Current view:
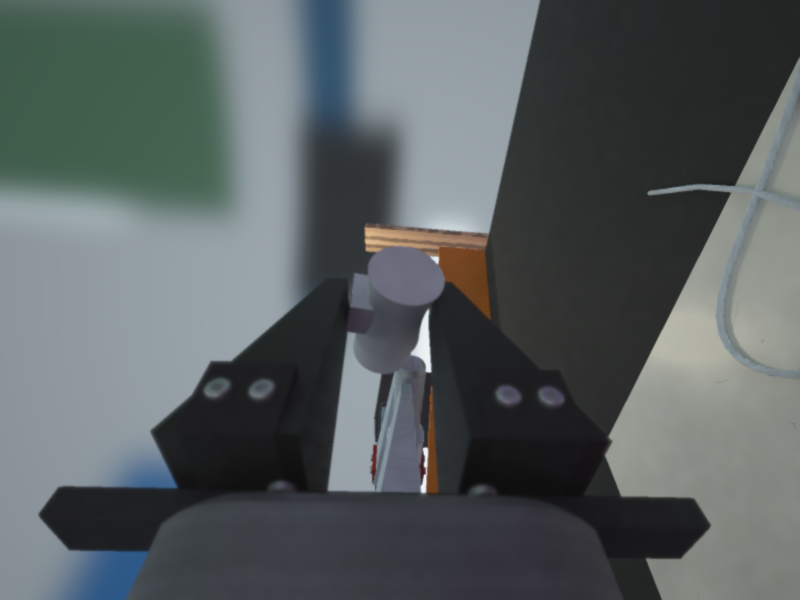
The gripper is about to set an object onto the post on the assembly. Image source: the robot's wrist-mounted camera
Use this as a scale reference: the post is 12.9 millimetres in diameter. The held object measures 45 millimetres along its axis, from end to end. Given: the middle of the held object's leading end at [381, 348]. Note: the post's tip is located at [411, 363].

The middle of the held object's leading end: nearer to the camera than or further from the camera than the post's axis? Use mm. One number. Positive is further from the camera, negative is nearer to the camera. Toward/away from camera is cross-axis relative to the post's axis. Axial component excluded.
1.0
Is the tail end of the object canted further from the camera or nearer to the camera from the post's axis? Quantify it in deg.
11° nearer
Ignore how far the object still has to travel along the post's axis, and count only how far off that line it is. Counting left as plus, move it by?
-12.2 mm
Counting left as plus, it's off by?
12.2 mm
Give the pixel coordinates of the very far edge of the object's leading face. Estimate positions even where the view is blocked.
[384, 325]
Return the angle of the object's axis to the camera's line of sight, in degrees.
33
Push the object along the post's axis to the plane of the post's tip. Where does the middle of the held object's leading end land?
[381, 360]
